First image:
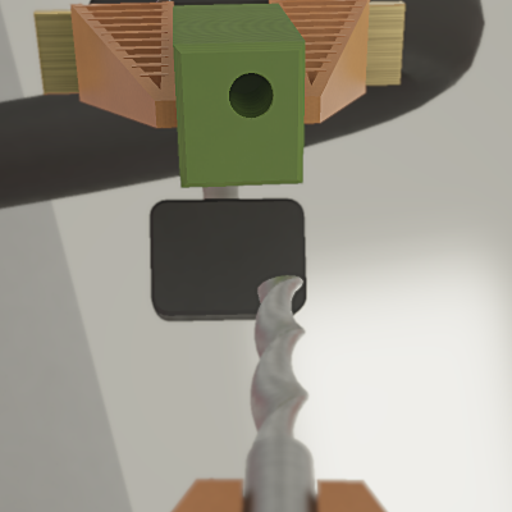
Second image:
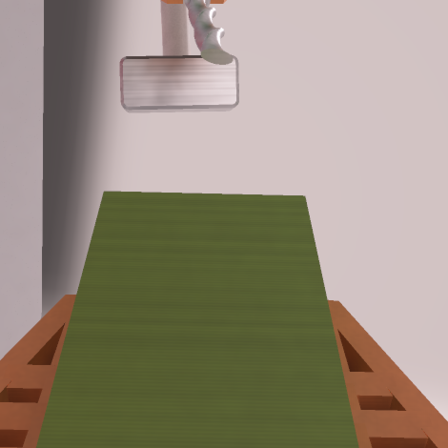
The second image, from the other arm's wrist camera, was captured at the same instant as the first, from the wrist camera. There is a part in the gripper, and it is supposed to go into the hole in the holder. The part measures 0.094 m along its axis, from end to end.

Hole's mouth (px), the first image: [251, 96]
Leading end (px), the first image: [280, 286]
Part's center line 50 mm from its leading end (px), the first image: [279, 452]
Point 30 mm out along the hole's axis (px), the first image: [263, 133]
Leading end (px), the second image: [216, 56]
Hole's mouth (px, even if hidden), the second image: [215, 298]
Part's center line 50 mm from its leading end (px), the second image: [198, 1]
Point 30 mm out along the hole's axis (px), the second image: [215, 196]
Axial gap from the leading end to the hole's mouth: 62.5 mm
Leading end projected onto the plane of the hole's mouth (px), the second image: [218, 212]
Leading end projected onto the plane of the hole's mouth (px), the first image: [251, 169]
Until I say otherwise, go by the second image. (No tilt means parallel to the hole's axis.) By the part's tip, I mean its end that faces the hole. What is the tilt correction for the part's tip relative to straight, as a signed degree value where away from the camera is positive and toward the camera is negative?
+2°
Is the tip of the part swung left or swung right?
It's swung right.
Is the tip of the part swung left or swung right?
It's swung right.
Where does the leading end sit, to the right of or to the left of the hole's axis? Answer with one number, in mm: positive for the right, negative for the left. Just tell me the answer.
0.4
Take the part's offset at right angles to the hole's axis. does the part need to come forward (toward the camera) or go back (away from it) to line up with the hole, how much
back, 16.2 mm
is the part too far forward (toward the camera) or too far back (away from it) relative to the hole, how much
too far forward, 16.2 mm
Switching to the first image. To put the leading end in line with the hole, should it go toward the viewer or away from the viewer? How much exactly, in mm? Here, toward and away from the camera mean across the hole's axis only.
Toward, 15.7 mm
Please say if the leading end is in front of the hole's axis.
No
